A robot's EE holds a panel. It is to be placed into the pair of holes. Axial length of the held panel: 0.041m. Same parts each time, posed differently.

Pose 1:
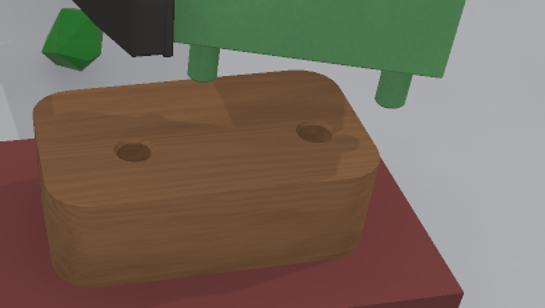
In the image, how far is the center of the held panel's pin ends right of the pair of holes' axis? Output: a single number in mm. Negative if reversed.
13.6

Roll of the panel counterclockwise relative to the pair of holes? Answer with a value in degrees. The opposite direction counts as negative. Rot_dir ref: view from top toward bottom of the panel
-22

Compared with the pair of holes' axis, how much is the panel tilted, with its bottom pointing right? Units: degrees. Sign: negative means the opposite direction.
-2

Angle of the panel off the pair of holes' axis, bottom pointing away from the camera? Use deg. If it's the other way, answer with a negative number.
-6

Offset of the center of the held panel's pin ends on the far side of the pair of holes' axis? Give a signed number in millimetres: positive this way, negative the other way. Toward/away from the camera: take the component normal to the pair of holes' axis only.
9.4

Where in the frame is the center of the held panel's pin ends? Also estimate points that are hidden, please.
(294, 90)

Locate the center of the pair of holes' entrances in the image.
(226, 140)

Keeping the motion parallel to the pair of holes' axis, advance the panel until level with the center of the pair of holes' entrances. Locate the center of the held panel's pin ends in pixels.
(289, 122)

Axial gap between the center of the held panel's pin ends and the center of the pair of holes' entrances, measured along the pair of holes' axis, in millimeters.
8.3 mm

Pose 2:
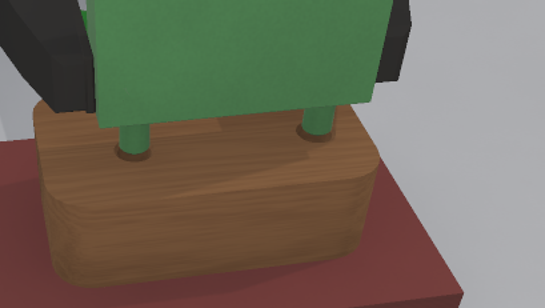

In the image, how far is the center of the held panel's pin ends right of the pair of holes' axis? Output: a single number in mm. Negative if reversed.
0.0

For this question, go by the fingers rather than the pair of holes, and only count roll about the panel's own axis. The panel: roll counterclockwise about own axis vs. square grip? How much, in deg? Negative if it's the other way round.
0

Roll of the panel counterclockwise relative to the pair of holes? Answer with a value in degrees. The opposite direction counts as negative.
0

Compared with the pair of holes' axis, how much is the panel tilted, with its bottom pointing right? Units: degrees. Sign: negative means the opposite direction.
0

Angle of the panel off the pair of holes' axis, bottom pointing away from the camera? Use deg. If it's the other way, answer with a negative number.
0

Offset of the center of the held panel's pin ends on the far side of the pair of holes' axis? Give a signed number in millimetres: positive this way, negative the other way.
0.0

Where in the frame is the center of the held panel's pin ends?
(226, 137)

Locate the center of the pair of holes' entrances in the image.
(226, 140)

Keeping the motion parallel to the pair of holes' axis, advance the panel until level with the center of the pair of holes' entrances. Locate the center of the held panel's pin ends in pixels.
(226, 140)

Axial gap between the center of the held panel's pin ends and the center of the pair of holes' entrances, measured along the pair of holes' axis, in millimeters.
0.7 mm

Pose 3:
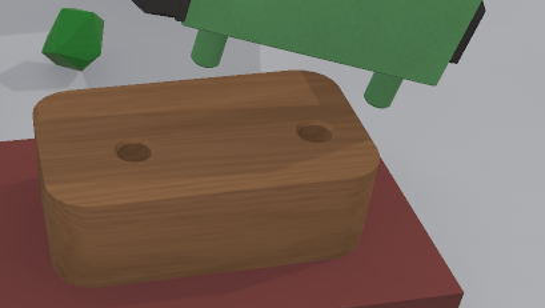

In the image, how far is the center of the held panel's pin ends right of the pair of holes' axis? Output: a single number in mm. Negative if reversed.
13.0

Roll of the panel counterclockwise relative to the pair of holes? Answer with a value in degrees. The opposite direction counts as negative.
-10

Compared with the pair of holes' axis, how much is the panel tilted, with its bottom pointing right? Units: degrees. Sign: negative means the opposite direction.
-13

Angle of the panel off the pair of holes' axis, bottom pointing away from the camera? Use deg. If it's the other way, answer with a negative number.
-4

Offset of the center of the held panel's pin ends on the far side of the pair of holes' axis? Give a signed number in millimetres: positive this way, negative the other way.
15.1

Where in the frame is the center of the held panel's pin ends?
(291, 82)

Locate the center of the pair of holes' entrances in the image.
(226, 140)

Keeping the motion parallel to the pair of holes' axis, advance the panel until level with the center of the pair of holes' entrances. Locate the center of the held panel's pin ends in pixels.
(288, 108)

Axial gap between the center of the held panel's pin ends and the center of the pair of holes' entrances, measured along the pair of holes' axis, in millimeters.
6.7 mm

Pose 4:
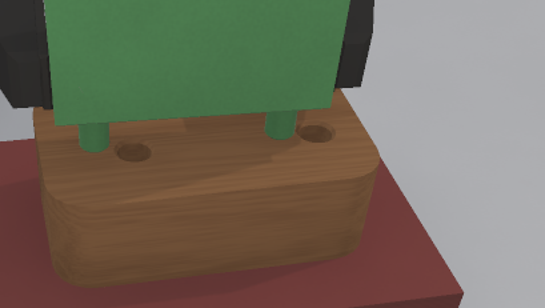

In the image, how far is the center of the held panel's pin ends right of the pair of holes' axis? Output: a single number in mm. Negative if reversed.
-8.6

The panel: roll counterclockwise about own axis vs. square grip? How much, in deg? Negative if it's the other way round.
0

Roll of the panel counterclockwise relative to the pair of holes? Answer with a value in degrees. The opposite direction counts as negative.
-3

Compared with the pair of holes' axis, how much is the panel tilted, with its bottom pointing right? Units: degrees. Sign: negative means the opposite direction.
0

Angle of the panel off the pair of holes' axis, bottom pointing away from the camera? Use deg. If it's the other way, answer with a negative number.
0

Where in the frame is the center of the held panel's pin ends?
(187, 139)

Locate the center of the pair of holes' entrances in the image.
(226, 140)

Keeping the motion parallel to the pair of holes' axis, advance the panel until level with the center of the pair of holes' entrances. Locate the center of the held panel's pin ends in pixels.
(187, 139)

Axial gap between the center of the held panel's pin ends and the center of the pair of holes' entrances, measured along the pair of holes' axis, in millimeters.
0.2 mm

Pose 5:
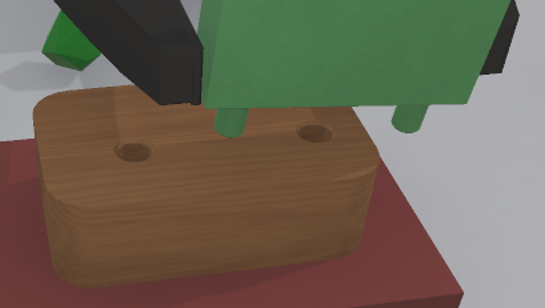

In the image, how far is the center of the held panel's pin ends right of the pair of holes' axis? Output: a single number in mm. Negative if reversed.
19.8

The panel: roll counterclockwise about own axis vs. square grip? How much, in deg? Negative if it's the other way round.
0

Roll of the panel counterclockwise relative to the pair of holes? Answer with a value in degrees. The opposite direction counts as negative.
0

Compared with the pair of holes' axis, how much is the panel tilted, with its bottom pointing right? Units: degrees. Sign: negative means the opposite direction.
-5

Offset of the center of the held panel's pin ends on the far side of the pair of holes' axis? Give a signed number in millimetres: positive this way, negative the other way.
5.1

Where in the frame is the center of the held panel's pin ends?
(318, 128)

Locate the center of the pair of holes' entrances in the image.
(226, 140)

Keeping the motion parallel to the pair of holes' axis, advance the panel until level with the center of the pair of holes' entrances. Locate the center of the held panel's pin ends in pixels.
(317, 136)

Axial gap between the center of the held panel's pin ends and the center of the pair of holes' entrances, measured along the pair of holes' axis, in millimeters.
2.2 mm

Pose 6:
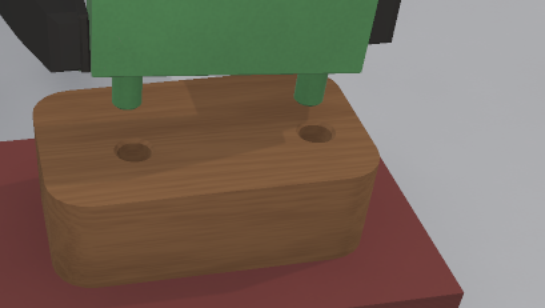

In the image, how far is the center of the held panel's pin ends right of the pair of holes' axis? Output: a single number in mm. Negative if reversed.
-2.4

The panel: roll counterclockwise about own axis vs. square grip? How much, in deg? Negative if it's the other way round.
-3

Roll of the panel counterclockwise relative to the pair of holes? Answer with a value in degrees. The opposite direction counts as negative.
-3

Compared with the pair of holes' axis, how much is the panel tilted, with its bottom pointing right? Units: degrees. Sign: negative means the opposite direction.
-2

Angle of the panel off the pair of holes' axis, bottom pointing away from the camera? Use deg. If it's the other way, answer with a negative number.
-4

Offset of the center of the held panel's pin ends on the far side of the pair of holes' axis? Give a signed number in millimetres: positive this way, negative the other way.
7.9

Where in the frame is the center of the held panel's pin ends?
(218, 102)

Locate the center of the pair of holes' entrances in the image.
(226, 140)

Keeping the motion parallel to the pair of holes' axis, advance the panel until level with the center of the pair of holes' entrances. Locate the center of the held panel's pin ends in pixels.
(217, 120)

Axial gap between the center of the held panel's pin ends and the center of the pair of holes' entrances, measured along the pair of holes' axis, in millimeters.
4.6 mm

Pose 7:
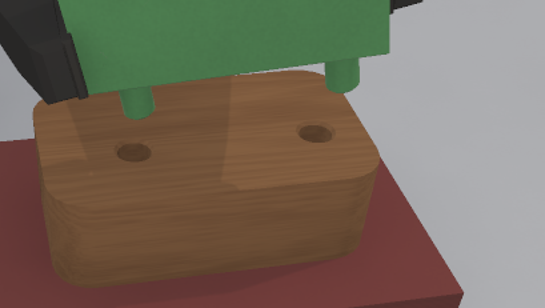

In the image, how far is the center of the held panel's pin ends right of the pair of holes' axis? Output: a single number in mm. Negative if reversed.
1.9

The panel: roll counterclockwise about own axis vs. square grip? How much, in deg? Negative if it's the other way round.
-14

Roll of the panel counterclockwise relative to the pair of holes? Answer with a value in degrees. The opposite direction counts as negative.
-15

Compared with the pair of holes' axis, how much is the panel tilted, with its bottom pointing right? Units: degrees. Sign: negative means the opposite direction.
12

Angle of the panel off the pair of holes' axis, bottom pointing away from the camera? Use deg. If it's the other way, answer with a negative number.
3

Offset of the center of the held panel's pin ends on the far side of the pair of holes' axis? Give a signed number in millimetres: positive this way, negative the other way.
-6.7

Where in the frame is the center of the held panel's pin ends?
(239, 98)

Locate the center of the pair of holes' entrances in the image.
(226, 140)

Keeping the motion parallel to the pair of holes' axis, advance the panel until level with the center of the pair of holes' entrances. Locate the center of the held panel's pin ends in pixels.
(233, 158)

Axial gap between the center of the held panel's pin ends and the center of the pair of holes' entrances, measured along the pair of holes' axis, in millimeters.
14.5 mm

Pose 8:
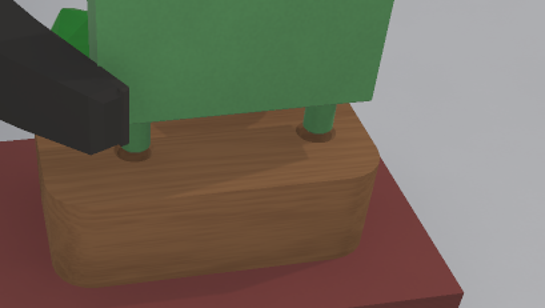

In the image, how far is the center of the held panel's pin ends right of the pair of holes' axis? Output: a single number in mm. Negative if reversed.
0.2

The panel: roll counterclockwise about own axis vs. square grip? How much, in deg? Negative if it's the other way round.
-27

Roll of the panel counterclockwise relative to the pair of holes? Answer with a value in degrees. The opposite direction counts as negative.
0

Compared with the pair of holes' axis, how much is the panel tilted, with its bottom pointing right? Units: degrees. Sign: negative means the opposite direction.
0

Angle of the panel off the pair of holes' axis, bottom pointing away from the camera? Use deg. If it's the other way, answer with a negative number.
0

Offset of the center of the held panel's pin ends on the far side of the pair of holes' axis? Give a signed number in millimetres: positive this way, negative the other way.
0.0

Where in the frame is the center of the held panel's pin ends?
(227, 136)

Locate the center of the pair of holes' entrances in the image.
(226, 140)

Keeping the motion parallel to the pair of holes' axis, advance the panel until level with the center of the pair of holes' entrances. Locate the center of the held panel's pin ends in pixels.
(227, 140)

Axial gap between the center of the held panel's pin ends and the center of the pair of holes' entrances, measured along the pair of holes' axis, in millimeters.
1.1 mm
